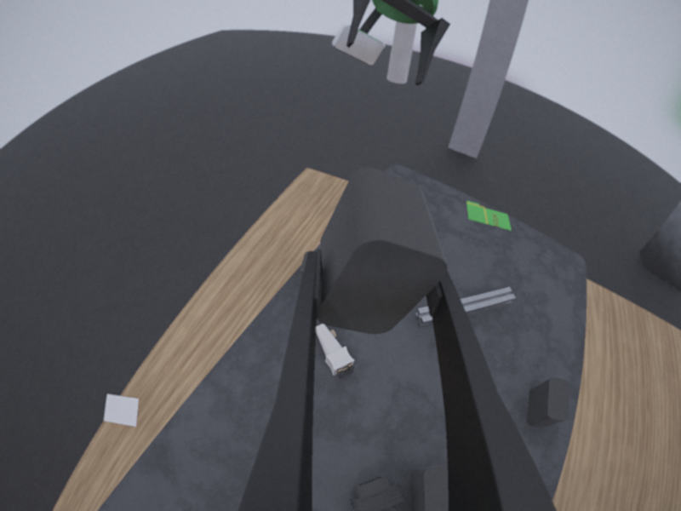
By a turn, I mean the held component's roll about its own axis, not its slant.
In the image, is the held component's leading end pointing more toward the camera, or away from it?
away
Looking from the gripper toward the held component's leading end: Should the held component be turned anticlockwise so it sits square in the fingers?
yes
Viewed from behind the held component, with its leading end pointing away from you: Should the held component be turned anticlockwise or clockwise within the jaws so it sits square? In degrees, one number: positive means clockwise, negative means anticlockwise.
-21.6
